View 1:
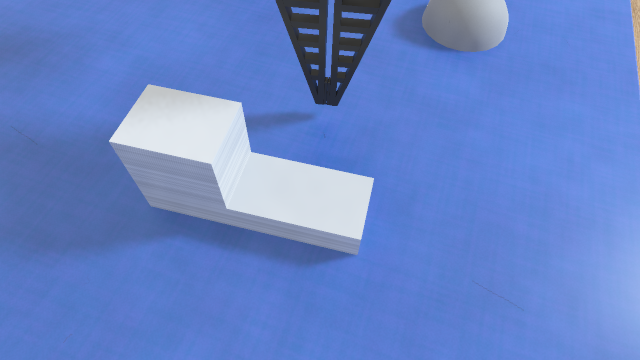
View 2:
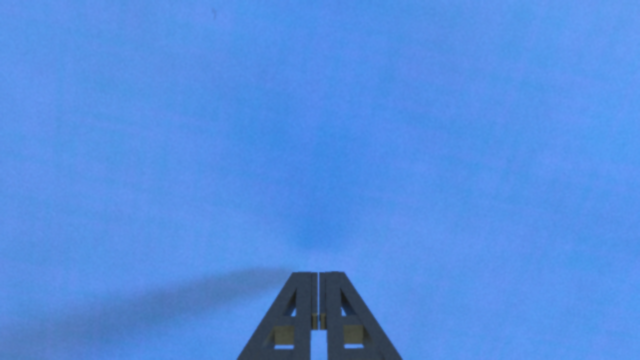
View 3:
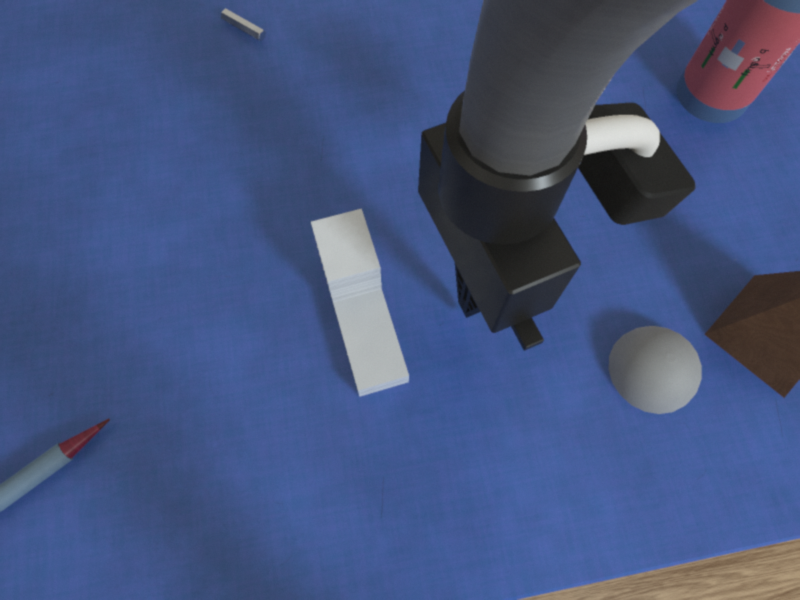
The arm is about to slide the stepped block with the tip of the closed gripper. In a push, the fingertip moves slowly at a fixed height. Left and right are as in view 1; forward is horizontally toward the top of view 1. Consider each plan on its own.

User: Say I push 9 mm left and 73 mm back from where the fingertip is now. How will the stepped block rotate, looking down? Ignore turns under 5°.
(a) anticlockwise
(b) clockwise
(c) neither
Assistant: b

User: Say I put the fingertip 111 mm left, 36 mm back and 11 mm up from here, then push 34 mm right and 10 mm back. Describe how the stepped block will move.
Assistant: It slides along with almost no turn.

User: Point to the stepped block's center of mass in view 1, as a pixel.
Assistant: (228, 172)

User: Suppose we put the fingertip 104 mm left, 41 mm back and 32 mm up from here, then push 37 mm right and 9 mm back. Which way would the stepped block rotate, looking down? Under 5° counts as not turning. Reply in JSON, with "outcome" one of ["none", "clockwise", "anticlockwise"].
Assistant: {"outcome": "none"}
